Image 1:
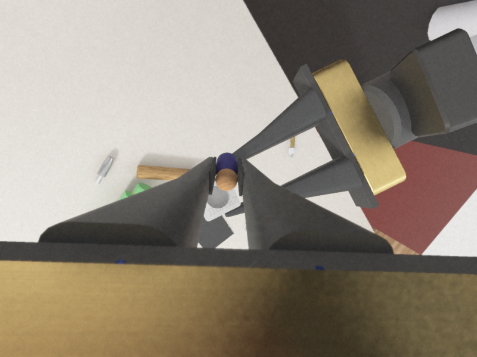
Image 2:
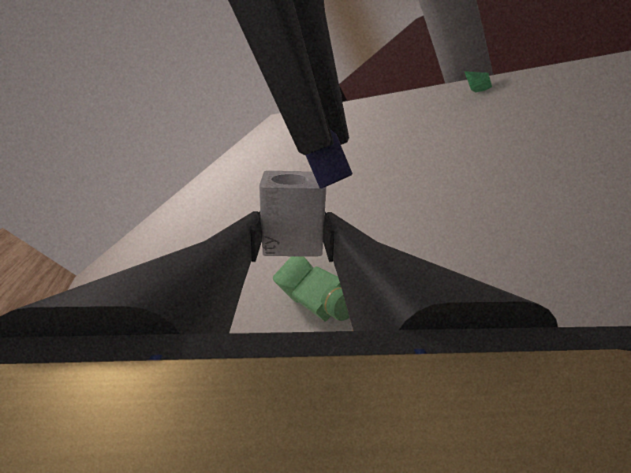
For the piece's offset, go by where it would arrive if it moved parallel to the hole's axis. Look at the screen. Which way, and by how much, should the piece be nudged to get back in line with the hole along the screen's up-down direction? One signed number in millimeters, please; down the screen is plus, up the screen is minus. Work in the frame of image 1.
+23.2 mm
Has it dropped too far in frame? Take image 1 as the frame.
No
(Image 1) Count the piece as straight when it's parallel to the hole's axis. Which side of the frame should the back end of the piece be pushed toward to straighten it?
Right
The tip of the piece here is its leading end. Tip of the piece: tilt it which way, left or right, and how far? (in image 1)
5° to the left
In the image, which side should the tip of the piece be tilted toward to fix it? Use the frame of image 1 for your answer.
Left
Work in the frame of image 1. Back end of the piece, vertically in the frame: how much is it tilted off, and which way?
31°, down
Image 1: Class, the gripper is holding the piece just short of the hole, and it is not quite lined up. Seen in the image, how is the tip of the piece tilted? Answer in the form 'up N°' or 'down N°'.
up 31°
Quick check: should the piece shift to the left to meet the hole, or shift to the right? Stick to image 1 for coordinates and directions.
It should shift to the left.
